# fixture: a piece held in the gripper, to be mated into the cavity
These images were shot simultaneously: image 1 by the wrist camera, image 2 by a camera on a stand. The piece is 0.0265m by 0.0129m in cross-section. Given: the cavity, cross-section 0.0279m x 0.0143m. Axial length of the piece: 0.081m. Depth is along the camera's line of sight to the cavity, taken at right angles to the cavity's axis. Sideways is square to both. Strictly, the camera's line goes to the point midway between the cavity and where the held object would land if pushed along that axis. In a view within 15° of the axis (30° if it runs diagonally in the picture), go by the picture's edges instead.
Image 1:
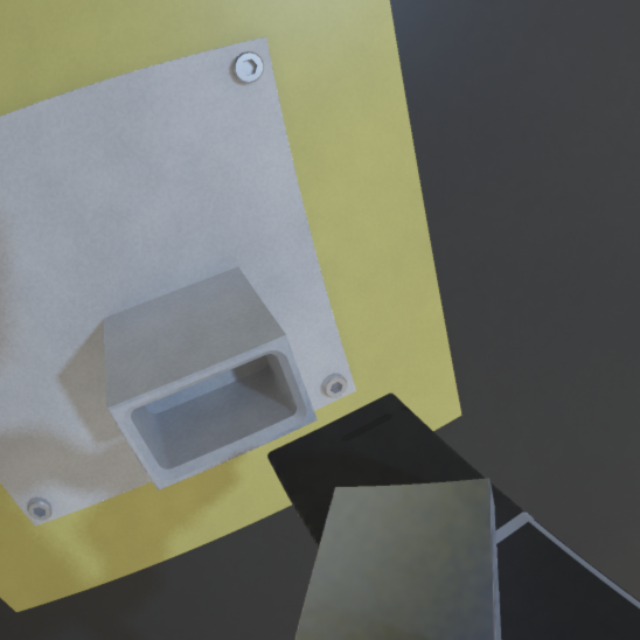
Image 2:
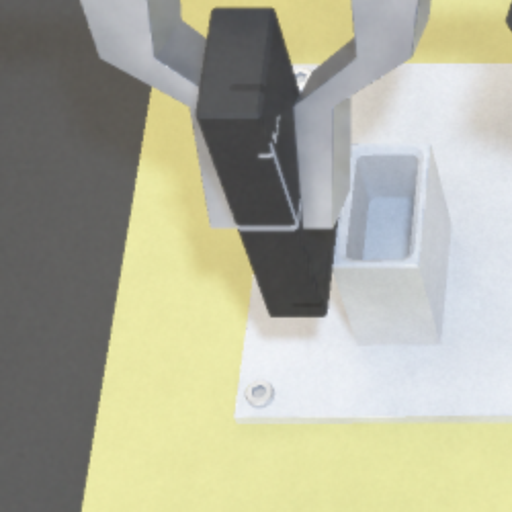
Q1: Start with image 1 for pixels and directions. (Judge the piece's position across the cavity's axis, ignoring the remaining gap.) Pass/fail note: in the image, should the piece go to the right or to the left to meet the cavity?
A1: To the left
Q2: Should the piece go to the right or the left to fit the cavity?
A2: It should go to the left.
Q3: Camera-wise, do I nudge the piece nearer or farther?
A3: nearer
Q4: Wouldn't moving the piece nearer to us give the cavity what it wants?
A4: Yes
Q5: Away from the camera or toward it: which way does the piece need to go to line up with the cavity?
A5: toward
